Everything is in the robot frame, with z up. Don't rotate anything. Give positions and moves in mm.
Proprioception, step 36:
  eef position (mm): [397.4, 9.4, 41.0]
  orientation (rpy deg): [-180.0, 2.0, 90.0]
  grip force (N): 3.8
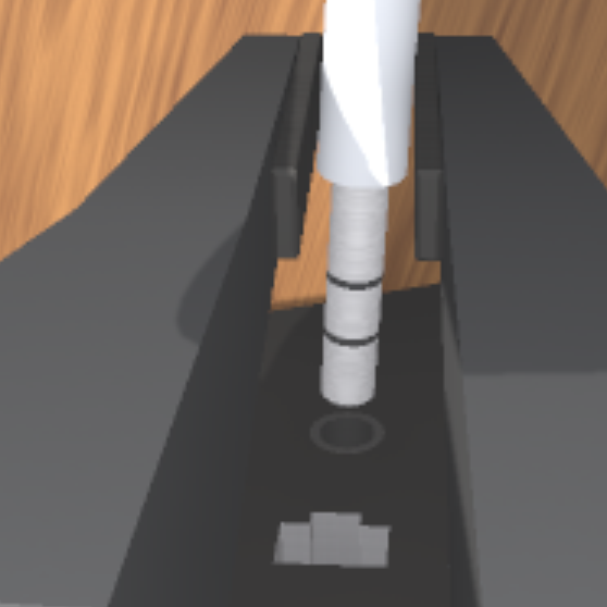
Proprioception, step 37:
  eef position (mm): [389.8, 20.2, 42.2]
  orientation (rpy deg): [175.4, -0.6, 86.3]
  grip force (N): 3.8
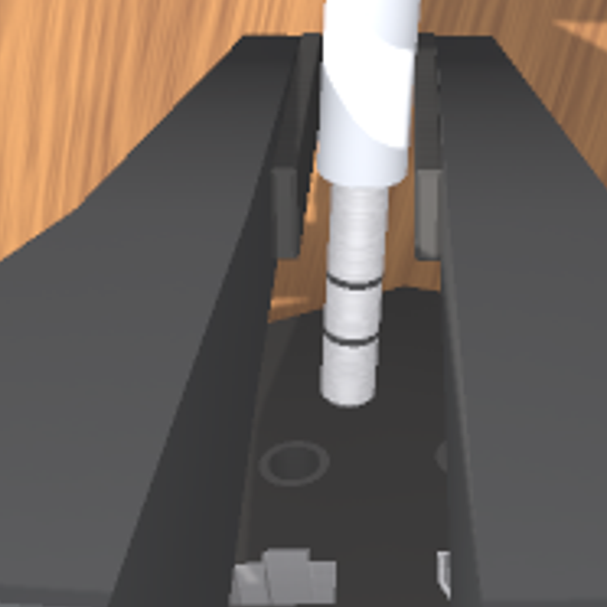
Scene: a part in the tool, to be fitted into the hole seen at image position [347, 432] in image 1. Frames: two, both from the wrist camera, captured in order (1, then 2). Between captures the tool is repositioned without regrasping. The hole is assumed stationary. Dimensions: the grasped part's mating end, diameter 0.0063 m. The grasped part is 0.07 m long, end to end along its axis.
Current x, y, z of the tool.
[389.8, 20.2, 42.2]

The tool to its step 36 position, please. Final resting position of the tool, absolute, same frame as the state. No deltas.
[397.4, 9.4, 41.0]

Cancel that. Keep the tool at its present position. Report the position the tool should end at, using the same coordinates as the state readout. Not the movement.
[389.8, 20.2, 42.2]
